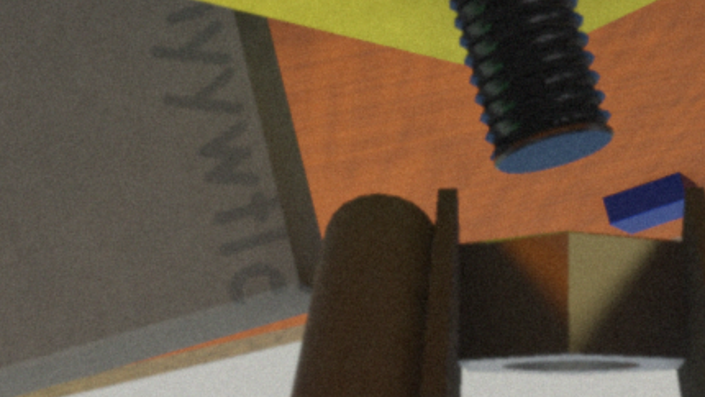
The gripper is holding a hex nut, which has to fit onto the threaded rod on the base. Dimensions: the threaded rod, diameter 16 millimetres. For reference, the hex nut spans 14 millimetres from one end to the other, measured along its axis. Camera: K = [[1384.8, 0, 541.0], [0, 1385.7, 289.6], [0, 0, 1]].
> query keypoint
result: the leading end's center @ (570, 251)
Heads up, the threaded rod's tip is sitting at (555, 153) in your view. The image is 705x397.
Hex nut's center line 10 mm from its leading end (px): (571, 335)
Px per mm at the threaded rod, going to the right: 8.1
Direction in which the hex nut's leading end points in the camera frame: [-0.01, -0.99, 0.13]
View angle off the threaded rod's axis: 75.8 degrees
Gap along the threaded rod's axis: 13.0 mm
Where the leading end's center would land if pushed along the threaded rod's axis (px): (542, 149)
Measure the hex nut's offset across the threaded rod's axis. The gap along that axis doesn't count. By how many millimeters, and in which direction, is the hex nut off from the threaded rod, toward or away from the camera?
3.7 mm toward the camera
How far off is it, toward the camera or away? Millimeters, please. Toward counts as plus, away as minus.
+3.7 mm
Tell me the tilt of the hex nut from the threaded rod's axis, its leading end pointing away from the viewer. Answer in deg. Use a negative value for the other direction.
-0.4
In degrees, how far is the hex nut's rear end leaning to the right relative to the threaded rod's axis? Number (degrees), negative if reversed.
-14.7
